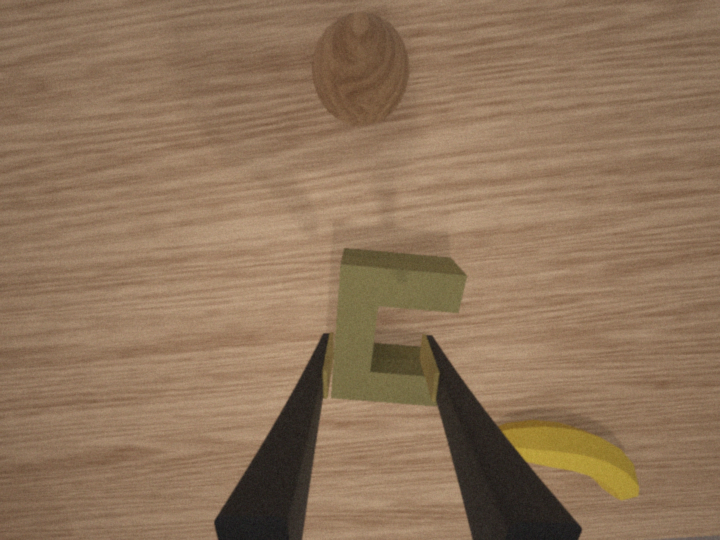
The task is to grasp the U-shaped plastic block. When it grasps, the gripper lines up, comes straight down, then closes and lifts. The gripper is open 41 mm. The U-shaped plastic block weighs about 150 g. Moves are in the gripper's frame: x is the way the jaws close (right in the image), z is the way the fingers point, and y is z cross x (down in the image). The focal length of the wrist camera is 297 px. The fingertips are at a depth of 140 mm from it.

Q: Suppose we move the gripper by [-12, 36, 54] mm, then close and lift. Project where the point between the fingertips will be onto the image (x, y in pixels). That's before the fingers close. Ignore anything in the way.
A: [353, 343]

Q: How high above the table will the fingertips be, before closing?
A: 22 mm

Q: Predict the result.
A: It's held firmly, and lifts cleanly.

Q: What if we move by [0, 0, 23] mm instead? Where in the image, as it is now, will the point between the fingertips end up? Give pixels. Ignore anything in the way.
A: [375, 320]

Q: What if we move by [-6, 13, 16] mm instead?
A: [363, 348]

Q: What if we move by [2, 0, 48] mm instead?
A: [376, 300]

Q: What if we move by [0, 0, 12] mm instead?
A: [376, 331]
